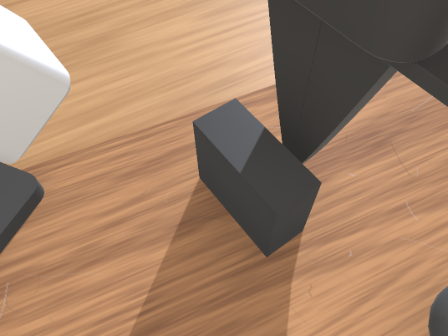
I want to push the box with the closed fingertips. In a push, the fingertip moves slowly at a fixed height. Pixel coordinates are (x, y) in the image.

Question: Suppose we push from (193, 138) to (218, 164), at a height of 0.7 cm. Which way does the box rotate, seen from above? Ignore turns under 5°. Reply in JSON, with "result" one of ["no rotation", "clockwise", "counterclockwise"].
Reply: {"result": "no rotation"}
